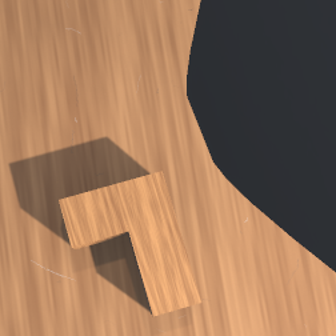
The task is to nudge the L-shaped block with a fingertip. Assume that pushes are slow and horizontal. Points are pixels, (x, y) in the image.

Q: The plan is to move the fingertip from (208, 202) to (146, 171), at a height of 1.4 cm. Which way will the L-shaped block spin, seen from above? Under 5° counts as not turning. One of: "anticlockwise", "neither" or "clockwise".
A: anticlockwise

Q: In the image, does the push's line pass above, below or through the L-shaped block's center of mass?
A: Above it

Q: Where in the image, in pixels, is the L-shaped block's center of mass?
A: (137, 236)
